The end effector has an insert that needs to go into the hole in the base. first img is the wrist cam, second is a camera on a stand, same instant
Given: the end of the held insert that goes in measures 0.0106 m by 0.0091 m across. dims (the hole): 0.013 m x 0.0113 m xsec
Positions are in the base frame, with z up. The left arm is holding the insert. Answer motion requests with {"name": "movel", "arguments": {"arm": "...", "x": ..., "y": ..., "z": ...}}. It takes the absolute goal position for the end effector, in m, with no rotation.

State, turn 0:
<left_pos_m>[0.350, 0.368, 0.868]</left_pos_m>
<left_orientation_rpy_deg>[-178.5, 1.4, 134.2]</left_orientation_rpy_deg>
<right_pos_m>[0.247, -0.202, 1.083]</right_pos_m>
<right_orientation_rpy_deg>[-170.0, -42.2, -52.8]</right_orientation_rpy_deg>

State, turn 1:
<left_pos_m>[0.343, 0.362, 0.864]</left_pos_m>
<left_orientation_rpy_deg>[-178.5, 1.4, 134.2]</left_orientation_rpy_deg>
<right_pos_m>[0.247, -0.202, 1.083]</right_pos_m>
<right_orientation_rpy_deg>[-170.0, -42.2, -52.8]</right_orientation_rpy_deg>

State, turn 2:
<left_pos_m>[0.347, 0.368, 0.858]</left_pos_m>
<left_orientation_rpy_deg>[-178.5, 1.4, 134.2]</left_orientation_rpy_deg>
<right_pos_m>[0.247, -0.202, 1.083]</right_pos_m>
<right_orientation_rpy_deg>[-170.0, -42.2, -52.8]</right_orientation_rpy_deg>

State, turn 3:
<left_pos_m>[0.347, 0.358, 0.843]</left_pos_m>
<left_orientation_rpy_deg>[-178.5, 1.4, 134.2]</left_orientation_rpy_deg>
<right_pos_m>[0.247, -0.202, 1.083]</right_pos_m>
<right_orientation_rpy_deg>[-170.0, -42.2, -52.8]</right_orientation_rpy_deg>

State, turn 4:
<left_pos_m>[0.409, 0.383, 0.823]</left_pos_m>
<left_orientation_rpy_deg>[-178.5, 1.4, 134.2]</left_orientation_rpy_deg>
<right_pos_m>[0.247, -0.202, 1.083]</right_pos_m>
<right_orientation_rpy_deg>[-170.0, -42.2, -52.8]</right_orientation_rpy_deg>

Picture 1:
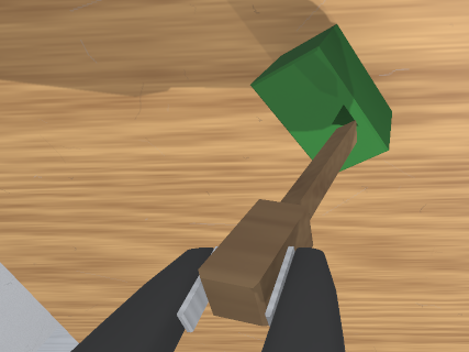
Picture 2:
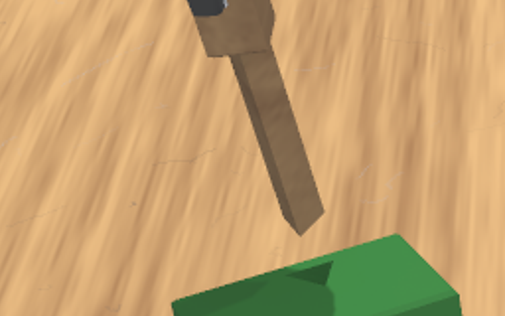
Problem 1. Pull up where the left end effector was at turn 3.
[0.347, 0.358, 0.843]
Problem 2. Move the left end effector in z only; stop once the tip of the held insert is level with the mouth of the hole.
{"name": "movel", "arguments": {"arm": "left", "x": 0.409, "y": 0.383, "z": 0.811}}
